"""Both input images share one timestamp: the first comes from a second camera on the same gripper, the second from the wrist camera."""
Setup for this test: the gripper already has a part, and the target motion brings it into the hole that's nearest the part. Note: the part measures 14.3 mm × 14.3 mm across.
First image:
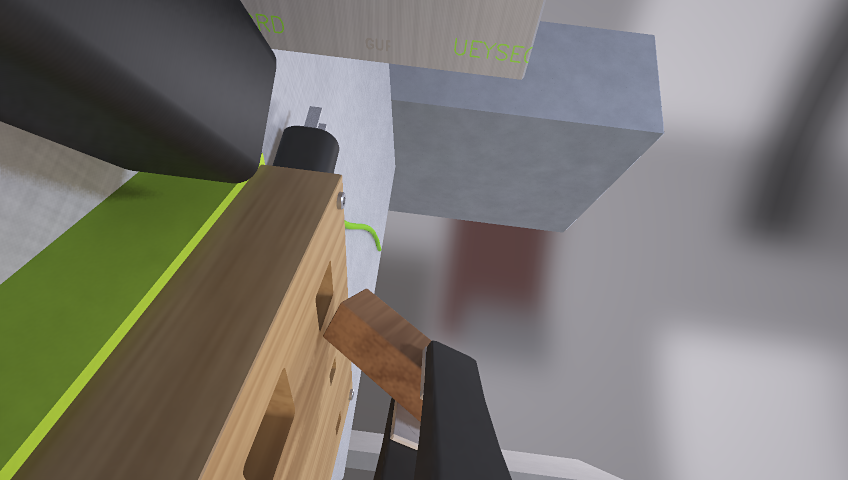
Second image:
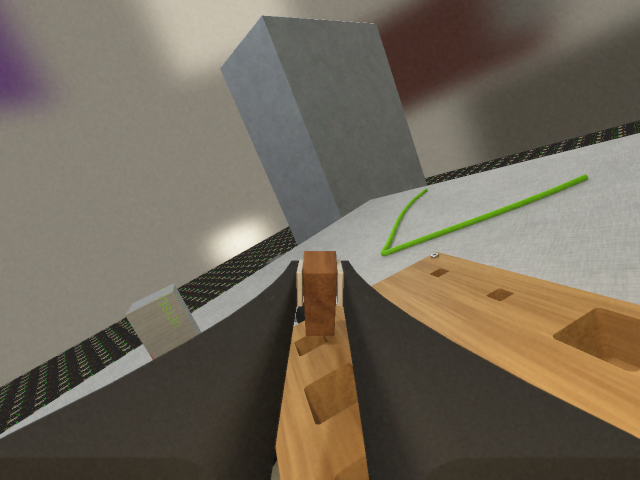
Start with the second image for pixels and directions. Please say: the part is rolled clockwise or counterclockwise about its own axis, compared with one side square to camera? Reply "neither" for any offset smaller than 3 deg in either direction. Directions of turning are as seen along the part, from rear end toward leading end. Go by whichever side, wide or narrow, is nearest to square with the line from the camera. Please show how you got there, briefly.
Across its leading end, its midline runs from [306, 324] to [333, 324]
Square to the camera, that would run from [306, 324] to [333, 324]
So it's rolled about 0°
Answer: neither

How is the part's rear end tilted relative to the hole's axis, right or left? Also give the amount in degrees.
Right, 14 deg

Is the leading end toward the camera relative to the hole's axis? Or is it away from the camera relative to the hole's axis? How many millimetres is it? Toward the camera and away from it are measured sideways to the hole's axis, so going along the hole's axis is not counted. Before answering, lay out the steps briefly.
The second image: leading end at [319, 324], hole at [310, 342]
The first image: leading end at [345, 311], hole at [325, 295]
Let g be the gap along the axis, d the offset away from the second image's camera, and s the offset to the right in the second image
s ≈ 8.1 mm
In the second image it looks 5.4 mm out along the axis: 0.87 g + 0.49 d - 0.01 s = 5.4
In the first image it looks 3.9 mm across the axis (down is positive): -0.74 d + 0.67 s = 3.9
Solving: g = 5.1 mm, d = 2.1 mm
Answer: Away, 2.1 mm

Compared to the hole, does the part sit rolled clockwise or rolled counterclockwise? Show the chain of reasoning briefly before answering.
Across its leading end, its midline runs from [306, 324] to [333, 324]
Matched to the hole, that would run from [306, 328] to [332, 320]
So it's rolled about 21° clockwise
Answer: Clockwise

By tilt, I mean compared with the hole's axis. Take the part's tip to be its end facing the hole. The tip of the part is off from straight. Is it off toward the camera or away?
away

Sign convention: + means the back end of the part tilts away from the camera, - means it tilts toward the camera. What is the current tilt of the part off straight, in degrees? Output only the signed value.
-29
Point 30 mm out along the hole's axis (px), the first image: [427, 309]
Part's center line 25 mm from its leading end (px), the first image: [408, 364]
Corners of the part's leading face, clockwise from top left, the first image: [340, 302], [367, 287], [349, 319], [321, 337]
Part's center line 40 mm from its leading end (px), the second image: [319, 266]
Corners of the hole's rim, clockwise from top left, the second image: [294, 342], [319, 328], [328, 341], [299, 357]
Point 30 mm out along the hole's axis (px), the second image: [286, 291]
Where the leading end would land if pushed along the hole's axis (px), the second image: [323, 332]
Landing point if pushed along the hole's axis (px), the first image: [328, 309]

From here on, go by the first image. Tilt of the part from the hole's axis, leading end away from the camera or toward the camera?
Away

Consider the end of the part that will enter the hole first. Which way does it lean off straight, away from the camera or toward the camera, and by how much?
Away from the camera, 9°
